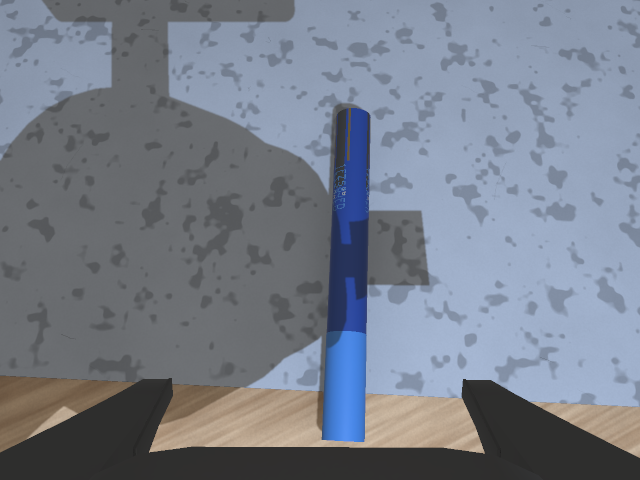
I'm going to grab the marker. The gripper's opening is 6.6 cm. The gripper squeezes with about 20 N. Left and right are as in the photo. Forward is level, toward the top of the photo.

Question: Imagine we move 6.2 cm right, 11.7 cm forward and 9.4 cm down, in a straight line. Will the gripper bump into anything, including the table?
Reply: Yes

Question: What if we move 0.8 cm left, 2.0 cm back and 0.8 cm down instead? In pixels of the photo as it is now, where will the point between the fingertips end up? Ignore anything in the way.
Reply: [281, 478]

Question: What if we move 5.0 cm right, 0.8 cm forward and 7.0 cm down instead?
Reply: [457, 378]

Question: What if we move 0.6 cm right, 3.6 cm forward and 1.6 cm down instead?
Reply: [338, 257]

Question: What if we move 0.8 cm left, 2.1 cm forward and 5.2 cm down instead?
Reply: [293, 333]
